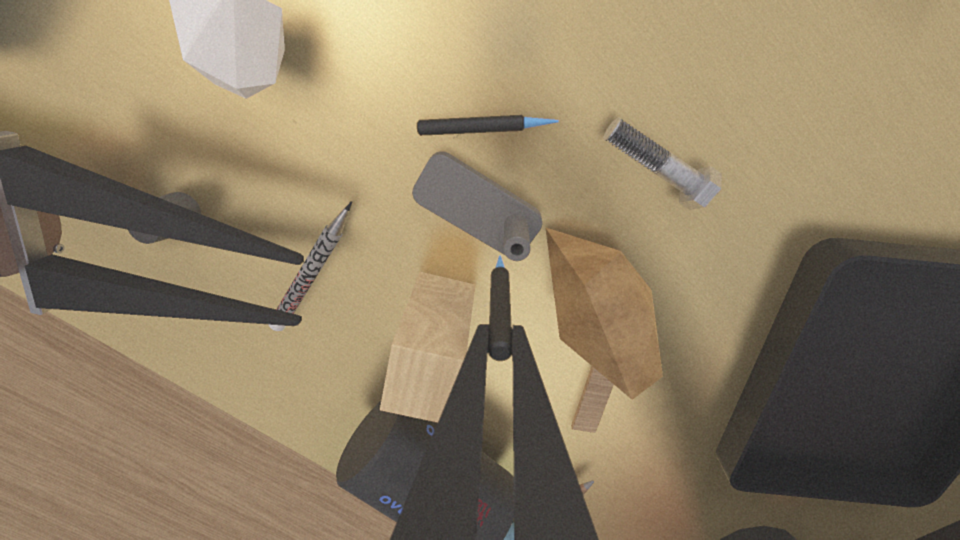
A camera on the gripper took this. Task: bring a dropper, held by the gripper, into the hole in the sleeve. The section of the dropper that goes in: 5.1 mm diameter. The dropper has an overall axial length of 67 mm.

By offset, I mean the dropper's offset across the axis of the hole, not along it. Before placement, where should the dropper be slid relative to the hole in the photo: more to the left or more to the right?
It should be slid more to the right.

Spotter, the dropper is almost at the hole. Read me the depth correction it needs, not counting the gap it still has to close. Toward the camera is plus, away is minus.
-2.6 mm

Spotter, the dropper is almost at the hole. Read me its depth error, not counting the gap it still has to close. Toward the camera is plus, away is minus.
+2.6 mm

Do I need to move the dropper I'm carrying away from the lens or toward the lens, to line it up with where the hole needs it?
I need to move it away from the lens.
